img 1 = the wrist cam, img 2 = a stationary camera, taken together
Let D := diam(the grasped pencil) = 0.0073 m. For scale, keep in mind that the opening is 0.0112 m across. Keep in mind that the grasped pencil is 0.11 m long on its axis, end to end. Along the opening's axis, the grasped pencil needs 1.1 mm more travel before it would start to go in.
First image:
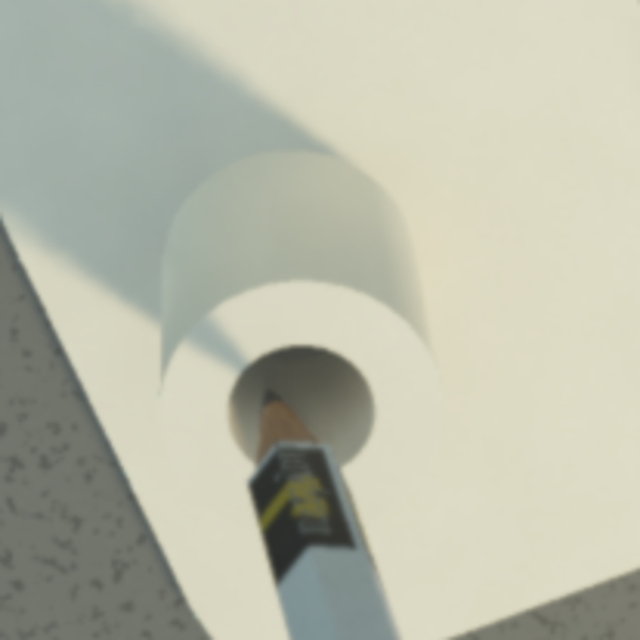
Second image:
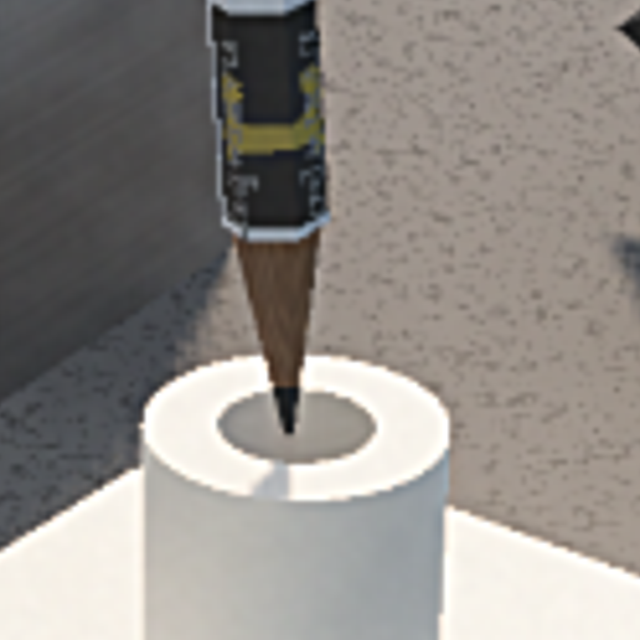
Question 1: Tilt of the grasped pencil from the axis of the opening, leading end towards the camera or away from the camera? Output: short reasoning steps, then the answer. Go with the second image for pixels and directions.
If it were straight, the grasped pencil would be seen about 62° from end-on
It's seen about 66° from end-on
Its back end leans 66 - 62 = 4° away from the camera, so its leading end points towards the camera
Answer: Towards

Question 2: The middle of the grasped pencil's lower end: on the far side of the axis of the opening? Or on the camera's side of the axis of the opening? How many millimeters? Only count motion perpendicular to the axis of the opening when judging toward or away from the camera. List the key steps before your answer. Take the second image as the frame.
The second image: leading end at (289, 433), opening at (296, 425)
The first image: leading end at (269, 393), opening at (301, 412)
Let g be the gap along the axis, d the offset away from the second image's camera, and s the offset to the right in the second image
s ≈ -0.5 mm
In the second image it looks -0.5 mm out along the axis: 0.88 g + 0.47 d = -0.5
In the first image it looks -2.2 mm across the axis (right is positive): 0.81 d - 0.59 s = -2.2
Solving: g = 1.1 mm, d = -3.1 mm
Answer: Camera's side, 3.1 mm

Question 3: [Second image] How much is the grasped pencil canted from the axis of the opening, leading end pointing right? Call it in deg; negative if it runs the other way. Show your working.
Leading end at (289, 433)
20 mm back along its center line: (272, 161)
If it were straight, that would be at (295, 168)
The difference has a component of 23.3 px left
At about 14.97 px/mm, that's 23.3 / 14.97 = 1.6 mm
Its back end leans asin(1.6 / 20) = 5° that way, so its leading end points right
Answer: +5

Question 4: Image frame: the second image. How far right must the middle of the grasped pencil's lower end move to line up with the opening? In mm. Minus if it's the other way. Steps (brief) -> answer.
Leading end at (289, 433), opening at (296, 425)
Gap along the axis ≈ 1.1 mm
Pushed straight in, it lands at (288, 446)
Its miss has a component of 7.5 px left
Scale that way ≈ 14.47 px/mm
Offset = 7.5 / 14.47 = 0.5 mm
Answer: +0.5
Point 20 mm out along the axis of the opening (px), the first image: (311, 541)
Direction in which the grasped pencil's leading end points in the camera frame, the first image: [-0.06, -0.29, 0.96]
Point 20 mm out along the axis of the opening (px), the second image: (303, 163)
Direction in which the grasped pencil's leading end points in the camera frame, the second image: [0.05, 0.90, 0.43]
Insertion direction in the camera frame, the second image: [-0.02, 0.87, 0.49]
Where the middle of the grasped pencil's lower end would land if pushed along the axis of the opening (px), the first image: (269, 387)

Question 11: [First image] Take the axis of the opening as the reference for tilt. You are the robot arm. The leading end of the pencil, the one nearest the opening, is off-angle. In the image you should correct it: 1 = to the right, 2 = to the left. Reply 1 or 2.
1
